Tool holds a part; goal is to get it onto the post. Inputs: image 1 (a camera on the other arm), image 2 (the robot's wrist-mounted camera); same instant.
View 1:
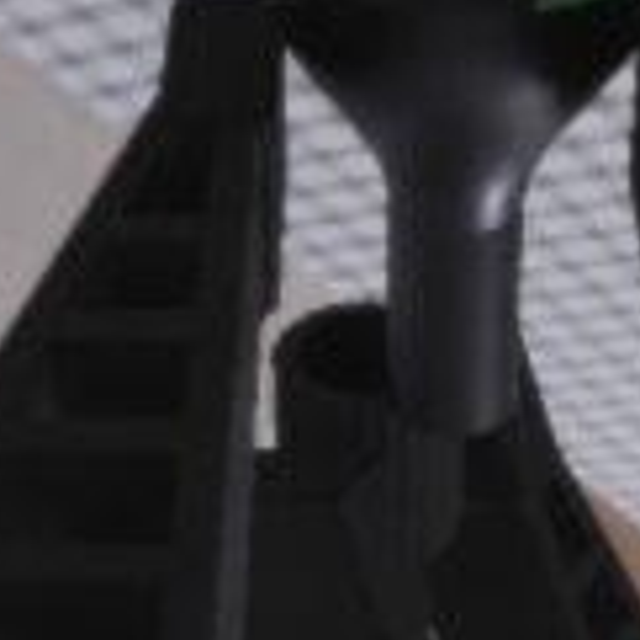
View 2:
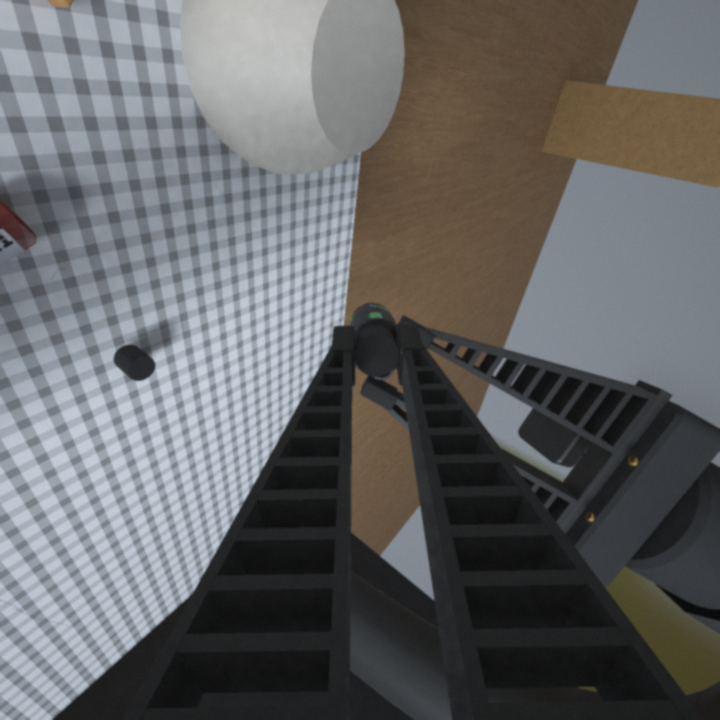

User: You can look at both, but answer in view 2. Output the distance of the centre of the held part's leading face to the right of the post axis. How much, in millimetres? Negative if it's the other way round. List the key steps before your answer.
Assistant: Leading end at (374, 345), post at (381, 367)
Gap along the axis ≈ 0.3 mm
Pushed straight on, it lands at (374, 345)
Its miss has a component of 6.9 px to the left
Scale that way ≈ 2.33 px/mm
Offset = 6.9 / 2.33 = 3.0 mm
Answer: -3.0

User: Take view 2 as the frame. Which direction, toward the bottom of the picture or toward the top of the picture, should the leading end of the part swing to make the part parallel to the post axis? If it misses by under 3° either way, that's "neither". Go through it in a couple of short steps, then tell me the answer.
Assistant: Leading end at (374, 345)
10 mm back along its center line: (375, 350)
If it were straight, that would be at (376, 350)
The difference has a component of 0.3 px toward the bottom of the picture
At about 2.43 px/mm, that's 0.3 / 2.43 = 0.1 mm
Its rear end leans asin(0.1 / 10) = 1° that way, so its leading end points toward the top of the picture
Answer: neither

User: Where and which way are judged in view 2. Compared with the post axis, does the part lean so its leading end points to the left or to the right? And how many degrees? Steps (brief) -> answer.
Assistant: Leading end at (374, 345)
10 mm back along its center line: (375, 350)
If it were straight, that would be at (376, 350)
The difference has a component of 0.1 px to the left
At about 2.49 px/mm, that's 0.1 / 2.49 = 0.0 mm
Its rear end leans asin(0.0 / 10) = 0° that way
Answer: 0°

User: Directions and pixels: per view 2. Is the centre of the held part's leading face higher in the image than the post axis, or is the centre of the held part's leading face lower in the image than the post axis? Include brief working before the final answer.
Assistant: Leading end at (374, 345), post at (381, 367)
Gap along the axis ≈ 0.3 mm
Pushed straight on, it lands at (374, 345)
Its miss has a component of 22.7 px toward the top of the picture
Scale that way ≈ 2.26 px/mm
Offset = 22.7 / 2.26 = 10.0 mm
Answer: Higher
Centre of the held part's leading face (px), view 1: (366, 351)
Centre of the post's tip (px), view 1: (451, 398)
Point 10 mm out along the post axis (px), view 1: (449, 492)
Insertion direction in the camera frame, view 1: [0.00, -0.87, -0.49]
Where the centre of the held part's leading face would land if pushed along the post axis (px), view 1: (366, 349)
